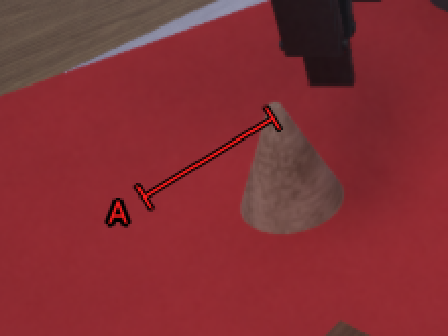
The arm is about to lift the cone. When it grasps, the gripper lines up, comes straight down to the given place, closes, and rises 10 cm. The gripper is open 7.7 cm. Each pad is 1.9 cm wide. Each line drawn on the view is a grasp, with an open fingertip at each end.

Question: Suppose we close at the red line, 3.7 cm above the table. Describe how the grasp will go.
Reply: A finger catches its edge, and pushes it aside.
